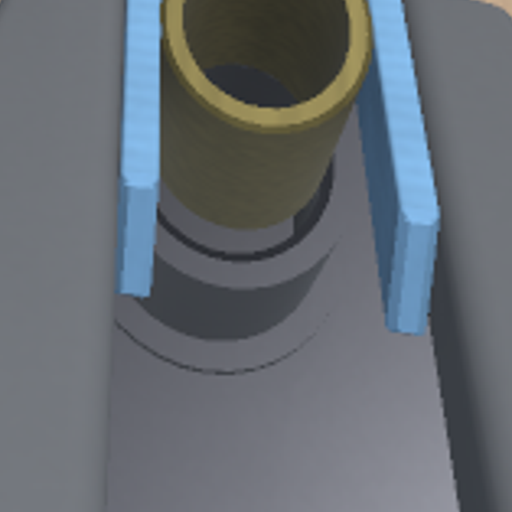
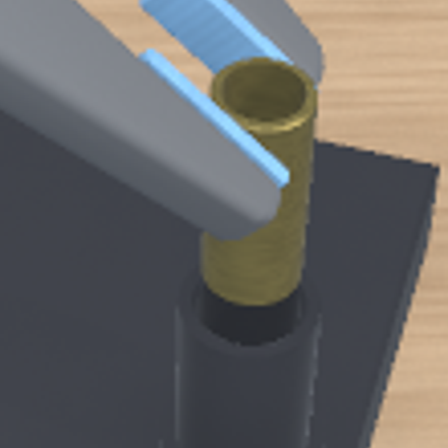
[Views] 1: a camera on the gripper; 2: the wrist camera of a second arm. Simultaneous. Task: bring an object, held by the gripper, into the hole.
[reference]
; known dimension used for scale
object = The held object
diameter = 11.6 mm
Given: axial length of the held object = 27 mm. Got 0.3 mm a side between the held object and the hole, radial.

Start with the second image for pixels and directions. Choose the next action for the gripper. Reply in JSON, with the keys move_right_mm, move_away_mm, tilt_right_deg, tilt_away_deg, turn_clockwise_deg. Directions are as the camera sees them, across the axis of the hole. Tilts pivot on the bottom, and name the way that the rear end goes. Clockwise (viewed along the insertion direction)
{"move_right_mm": 0.1, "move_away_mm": 0.0, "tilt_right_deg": 0, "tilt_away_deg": -1, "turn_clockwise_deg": 0}
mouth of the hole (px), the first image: (231, 154)
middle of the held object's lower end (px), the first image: (237, 135)
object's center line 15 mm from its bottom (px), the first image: (252, 76)
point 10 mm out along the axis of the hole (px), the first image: (242, 119)
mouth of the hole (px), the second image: (249, 302)
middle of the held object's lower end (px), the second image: (251, 268)
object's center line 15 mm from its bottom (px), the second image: (258, 172)
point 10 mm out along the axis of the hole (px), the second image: (253, 242)
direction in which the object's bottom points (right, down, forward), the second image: [-0.06, 0.59, 0.80]
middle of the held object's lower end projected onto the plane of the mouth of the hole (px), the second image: (249, 302)
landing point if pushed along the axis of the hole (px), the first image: (231, 155)

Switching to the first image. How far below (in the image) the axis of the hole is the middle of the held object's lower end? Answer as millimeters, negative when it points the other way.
0
